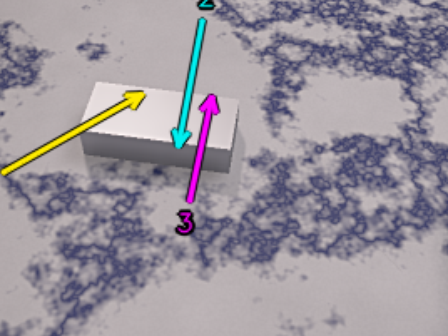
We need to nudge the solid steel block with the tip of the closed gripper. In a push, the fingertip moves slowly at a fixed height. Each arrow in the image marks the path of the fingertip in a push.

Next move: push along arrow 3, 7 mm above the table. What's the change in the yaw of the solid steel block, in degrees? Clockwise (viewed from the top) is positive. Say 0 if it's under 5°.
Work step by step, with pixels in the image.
The push goes from (189, 200) to (211, 97).
In the image, it goes mostly up.
The center of mass is at (161, 127).
The push's line passes right of the center of mass.
Pushing up, right of the center of mass, turns it counterclockwise.
Answer: -54
